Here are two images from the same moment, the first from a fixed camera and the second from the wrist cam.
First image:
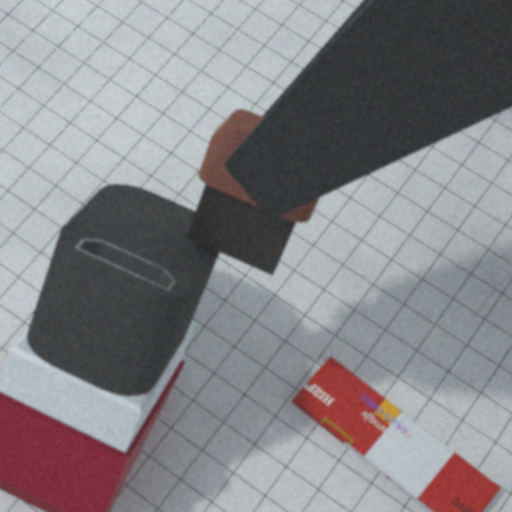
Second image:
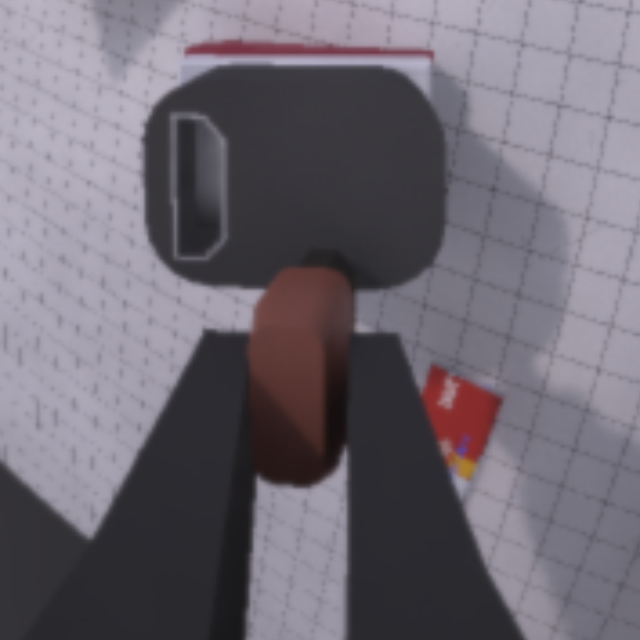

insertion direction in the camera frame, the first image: [-0.26, 0.80, 0.53]
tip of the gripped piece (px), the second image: (334, 315)

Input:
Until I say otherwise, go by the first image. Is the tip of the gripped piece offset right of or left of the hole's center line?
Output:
right

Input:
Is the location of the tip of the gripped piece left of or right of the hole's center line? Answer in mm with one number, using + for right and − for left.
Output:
22.5

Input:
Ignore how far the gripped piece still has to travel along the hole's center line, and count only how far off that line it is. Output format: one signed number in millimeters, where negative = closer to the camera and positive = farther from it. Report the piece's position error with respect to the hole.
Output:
19.2

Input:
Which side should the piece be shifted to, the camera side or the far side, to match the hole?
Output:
The camera side, 19.2 mm.
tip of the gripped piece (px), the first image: (233, 249)
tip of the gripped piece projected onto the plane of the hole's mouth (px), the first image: (228, 260)
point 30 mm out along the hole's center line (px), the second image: (157, 240)
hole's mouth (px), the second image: (199, 188)

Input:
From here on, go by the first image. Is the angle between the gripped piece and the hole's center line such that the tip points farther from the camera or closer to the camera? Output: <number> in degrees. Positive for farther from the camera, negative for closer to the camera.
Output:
8.3

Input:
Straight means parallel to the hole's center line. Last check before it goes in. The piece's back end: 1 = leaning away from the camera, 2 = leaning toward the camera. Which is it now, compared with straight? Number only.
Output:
2
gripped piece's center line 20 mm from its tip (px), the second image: (309, 365)
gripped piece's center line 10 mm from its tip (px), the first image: (245, 217)
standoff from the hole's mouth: 3.2 mm
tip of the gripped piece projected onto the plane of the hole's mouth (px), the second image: (334, 308)
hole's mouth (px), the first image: (127, 261)

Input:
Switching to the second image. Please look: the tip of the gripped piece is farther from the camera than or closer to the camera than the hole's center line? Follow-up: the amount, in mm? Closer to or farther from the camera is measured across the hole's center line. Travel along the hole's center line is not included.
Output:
12.2 mm farther

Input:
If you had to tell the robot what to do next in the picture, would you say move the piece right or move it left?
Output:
I'd say move it left.

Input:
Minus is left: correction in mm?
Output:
-26.9 mm
